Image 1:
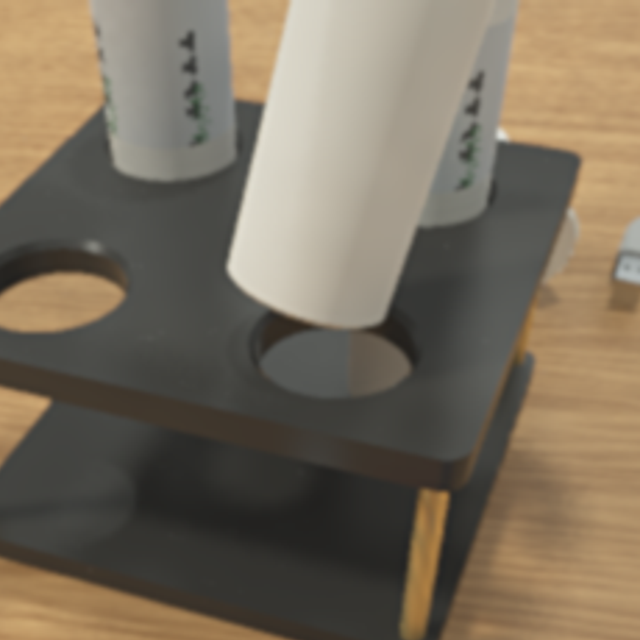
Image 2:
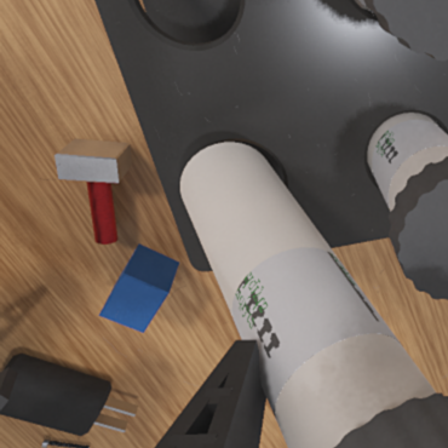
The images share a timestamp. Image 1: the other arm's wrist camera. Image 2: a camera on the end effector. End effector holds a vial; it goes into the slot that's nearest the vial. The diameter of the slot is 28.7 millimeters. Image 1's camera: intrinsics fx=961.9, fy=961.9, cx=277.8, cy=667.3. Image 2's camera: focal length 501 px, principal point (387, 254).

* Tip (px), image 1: (306, 294)
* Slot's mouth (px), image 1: (335, 342)
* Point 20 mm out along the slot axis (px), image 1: (339, 235)
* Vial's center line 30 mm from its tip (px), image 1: (363, 100)
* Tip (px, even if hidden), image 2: (227, 182)
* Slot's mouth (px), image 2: (240, 184)
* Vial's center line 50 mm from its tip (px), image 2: (282, 279)
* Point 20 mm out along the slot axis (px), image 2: (235, 209)
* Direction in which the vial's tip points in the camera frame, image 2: [-0.48, -0.56, 0.67]
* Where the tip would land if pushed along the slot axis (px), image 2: (229, 172)
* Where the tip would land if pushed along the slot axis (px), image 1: (305, 343)
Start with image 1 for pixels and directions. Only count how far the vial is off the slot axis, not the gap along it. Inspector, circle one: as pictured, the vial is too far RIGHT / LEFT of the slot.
Left
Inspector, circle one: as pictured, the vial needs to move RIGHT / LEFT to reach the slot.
Right
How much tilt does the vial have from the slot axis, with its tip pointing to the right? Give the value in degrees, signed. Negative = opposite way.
-16
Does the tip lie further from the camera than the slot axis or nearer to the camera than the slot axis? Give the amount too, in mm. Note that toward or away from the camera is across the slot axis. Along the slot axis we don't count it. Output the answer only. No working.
0 mm
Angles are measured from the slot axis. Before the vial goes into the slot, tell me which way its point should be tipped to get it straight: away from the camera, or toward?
Away
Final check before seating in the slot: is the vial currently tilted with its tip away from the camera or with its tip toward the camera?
It is tilted with its tip 13° toward the camera.
